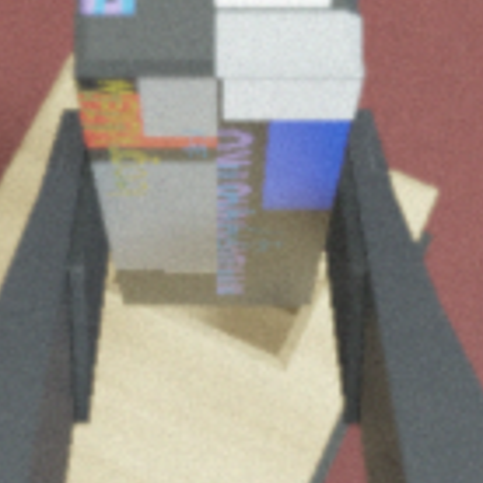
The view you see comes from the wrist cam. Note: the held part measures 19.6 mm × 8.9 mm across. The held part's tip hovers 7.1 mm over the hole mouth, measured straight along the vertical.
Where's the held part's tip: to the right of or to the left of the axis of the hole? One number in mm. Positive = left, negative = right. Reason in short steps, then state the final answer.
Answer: Lower end at (217, 268), hole at (212, 278)
Gap along the axis ≈ 7.1 mm
Pushed straight in, it lands at (217, 286)
Its miss has a component of 4.2 px right
Scale that way ≈ 9.04 px/mm
Offset = 4.2 / 9.04 = 0.5 mm
Answer: -0.5
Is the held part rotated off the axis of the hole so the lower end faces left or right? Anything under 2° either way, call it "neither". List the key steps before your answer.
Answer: Lower end at (217, 268)
50 mm back along its center line: (217, 88)
If it were straight, that would be at (217, 88)
The difference has a component of 0.0 px left
At about 13.1 px/mm, that's 0.0 / 13.1 = 0.0 mm
Its top leans asin(0.0 / 50) = 0° that way
Answer: neither
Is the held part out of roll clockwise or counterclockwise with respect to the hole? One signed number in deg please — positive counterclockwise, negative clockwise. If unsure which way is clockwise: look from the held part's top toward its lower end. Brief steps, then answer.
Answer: Across its lower end, its midline runs from (133, 268) to (300, 268)
Matched to the hole, that would run from (141, 234) to (293, 303)
So it's rolled about 25° counterclockwise
Answer: +25
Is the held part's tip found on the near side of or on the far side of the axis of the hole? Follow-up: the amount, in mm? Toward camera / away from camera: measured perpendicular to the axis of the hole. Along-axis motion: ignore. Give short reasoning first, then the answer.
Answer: Lower end at (217, 268), hole at (212, 278)
Gap along the axis ≈ 7.1 mm
Pushed straight in, it lands at (217, 286)
Its miss has a component of 7.7 px to the near side
Scale that way ≈ 8.74 px/mm
Offset = 7.7 / 8.74 = 0.9 mm
Answer: near side, 0.9 mm
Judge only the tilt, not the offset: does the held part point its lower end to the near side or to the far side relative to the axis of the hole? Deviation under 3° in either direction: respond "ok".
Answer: ok
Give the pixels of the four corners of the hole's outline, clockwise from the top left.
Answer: (149, 204), (314, 278), (278, 355), (111, 278)
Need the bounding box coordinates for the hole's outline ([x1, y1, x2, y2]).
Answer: [111, 204, 314, 355]
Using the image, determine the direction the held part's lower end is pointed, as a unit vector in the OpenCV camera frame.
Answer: [0.00, 0.34, 0.94]
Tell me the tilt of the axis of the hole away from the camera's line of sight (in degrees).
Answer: 16°
